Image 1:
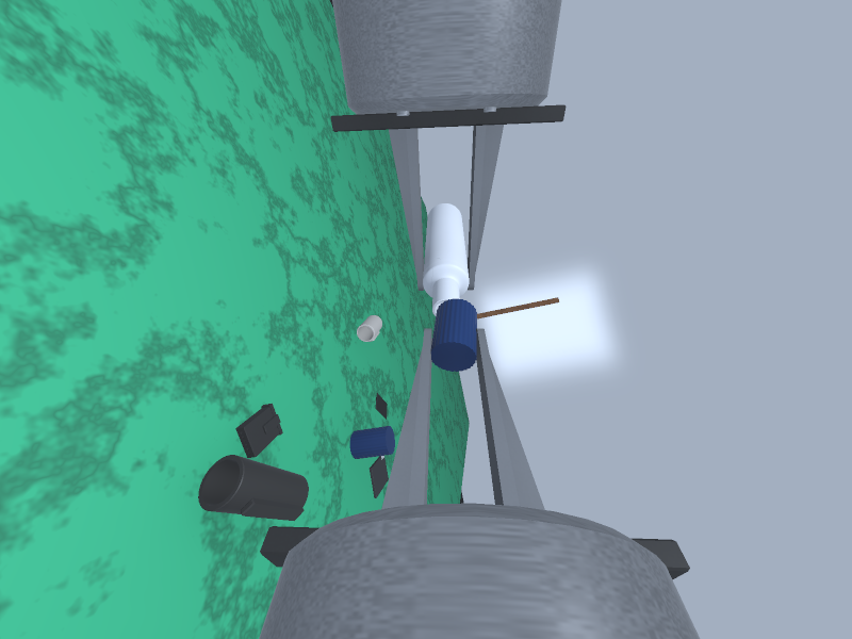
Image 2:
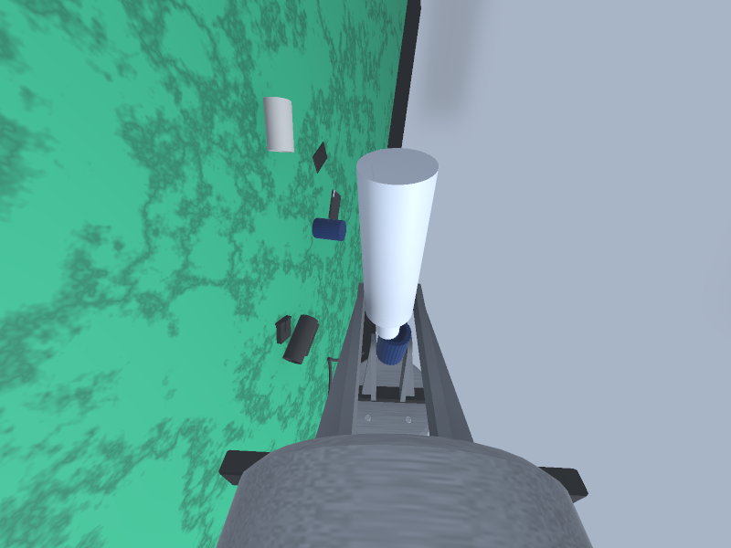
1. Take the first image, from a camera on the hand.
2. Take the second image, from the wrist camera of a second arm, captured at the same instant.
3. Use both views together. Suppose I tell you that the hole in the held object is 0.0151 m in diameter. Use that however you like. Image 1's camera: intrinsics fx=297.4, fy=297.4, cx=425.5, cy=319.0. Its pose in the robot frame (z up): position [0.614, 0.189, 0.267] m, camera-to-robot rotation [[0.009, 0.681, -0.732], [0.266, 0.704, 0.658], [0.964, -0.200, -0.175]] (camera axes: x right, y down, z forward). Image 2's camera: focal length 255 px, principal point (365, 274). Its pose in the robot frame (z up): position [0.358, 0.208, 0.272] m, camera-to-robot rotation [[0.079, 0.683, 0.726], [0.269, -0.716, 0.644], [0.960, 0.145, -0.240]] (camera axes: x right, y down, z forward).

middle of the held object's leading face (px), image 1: (456, 314)
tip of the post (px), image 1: (446, 310)
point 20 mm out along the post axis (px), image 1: (447, 338)
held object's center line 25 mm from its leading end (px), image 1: (453, 351)
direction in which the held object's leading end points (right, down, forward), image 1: [0.13, -0.69, 0.72]
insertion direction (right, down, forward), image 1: [0.04, -0.69, 0.72]
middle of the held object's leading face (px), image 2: (395, 331)
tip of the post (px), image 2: (387, 329)
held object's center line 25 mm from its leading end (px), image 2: (390, 349)
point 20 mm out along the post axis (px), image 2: (386, 344)
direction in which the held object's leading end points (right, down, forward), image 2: [0.06, -0.67, -0.74]
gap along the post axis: 3 mm
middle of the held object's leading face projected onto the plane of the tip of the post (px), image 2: (395, 328)
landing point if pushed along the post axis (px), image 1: (456, 310)
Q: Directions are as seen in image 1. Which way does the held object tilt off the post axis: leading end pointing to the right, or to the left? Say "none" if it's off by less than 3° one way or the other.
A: right
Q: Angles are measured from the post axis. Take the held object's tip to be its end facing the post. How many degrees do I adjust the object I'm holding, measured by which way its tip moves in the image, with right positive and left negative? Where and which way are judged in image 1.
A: -5.3°
